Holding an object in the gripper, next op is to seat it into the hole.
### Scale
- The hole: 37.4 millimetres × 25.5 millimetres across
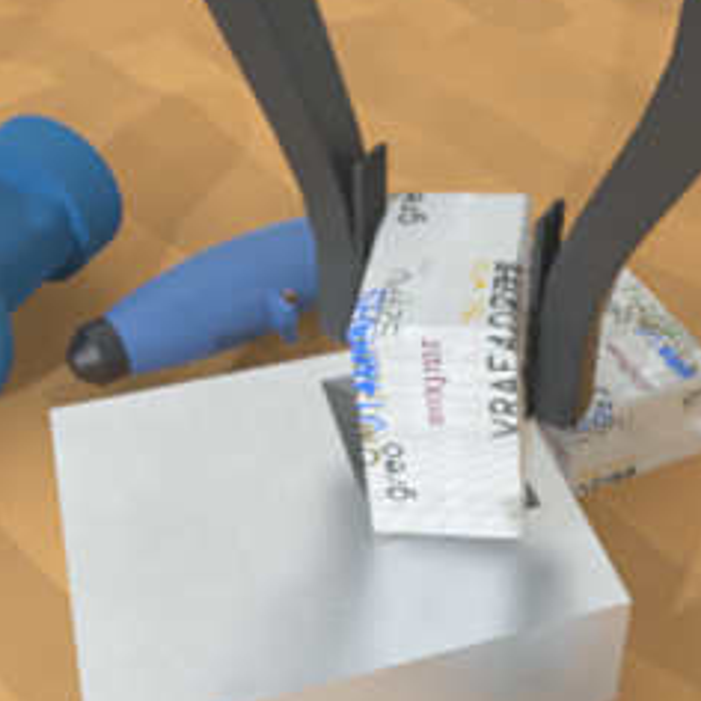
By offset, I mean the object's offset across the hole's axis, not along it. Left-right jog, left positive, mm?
6 mm
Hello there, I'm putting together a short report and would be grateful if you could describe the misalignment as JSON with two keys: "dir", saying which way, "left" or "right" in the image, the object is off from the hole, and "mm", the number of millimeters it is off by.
{"dir": "right", "mm": 6}
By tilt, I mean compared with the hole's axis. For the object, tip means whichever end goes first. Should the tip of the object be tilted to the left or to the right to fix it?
The tip should be tilted to the left.
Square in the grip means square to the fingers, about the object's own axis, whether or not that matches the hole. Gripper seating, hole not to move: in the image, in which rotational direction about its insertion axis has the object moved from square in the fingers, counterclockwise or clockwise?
Counterclockwise
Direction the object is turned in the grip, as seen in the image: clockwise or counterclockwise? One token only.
counterclockwise
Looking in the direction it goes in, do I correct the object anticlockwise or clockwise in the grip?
clockwise
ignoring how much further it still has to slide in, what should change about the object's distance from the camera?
make it farther
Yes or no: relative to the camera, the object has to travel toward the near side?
No
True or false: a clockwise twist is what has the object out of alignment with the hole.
True
